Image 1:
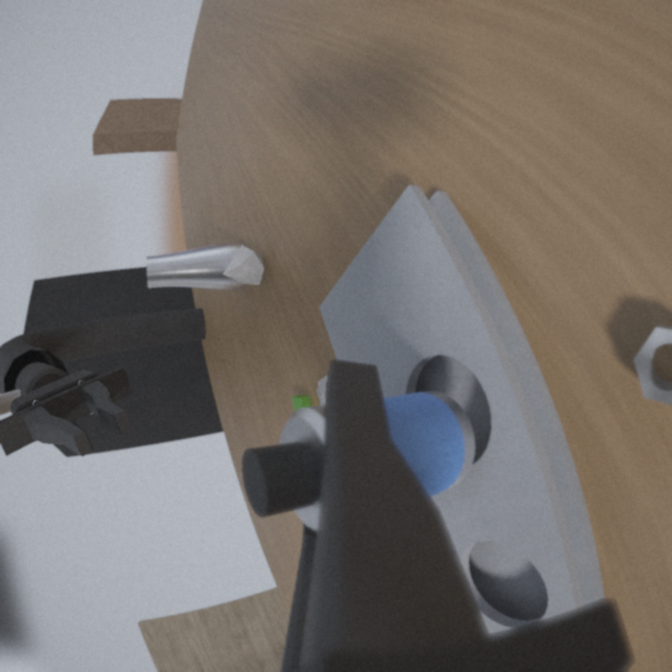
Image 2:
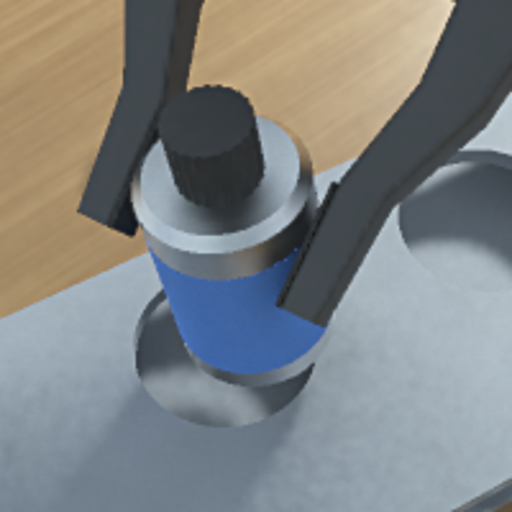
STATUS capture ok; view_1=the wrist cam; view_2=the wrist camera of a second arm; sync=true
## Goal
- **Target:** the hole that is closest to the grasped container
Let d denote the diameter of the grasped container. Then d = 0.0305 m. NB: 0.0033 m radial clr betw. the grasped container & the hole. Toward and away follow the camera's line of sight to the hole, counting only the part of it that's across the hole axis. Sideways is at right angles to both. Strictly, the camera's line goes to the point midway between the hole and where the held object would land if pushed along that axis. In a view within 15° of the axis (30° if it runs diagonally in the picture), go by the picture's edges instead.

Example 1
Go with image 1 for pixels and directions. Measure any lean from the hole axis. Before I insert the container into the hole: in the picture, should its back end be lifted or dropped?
Dropped
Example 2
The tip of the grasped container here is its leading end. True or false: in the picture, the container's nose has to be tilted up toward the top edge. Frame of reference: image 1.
True
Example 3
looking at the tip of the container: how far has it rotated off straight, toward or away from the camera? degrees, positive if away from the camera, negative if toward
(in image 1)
+7°
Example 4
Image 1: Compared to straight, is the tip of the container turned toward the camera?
No
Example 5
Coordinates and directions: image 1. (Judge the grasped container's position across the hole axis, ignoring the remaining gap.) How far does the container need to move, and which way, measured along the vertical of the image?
6.9 mm toward the top
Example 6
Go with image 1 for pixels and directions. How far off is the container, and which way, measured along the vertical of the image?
6.9 mm toward the bottom
